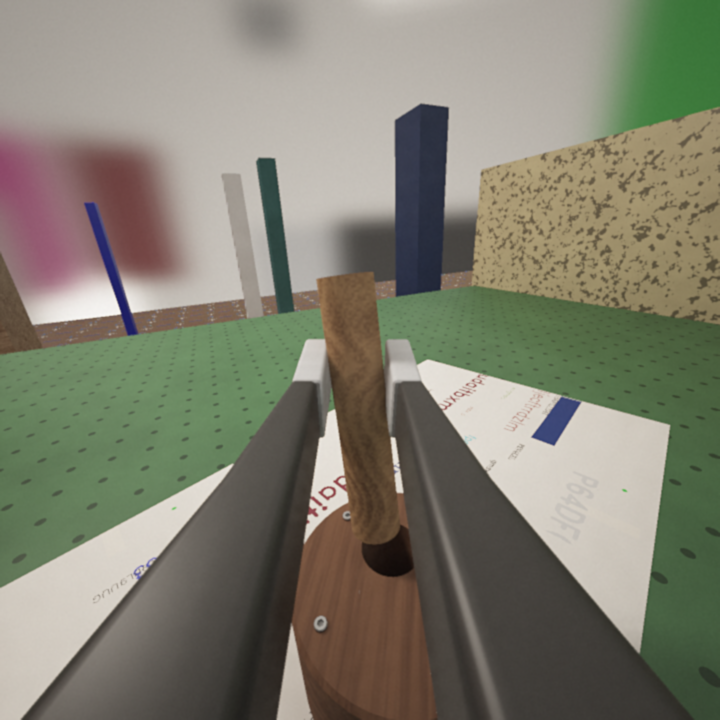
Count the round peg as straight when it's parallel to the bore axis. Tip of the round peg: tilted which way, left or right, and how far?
4° to the right

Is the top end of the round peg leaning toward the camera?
No

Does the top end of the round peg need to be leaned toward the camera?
Yes

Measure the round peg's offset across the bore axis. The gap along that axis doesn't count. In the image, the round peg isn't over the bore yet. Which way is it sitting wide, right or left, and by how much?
Left, 5.1 mm
